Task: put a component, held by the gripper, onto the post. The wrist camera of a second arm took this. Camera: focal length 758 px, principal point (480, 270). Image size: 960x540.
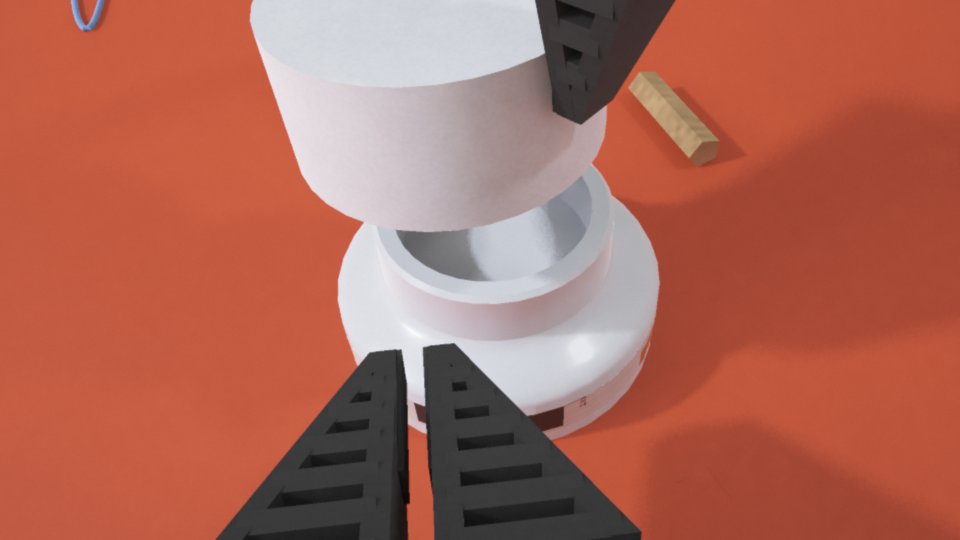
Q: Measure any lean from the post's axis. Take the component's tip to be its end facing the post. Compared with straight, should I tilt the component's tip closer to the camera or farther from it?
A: Farther from the camera.
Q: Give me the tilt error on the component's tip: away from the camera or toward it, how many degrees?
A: Toward the camera, 2°
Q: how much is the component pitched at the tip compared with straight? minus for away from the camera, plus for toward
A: +2°
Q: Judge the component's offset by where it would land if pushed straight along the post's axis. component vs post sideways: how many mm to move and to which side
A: 6.4 mm, right
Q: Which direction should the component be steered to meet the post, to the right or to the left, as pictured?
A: It should be steered to the right.
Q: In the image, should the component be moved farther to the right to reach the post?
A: Yes
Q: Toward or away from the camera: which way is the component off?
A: Toward the camera
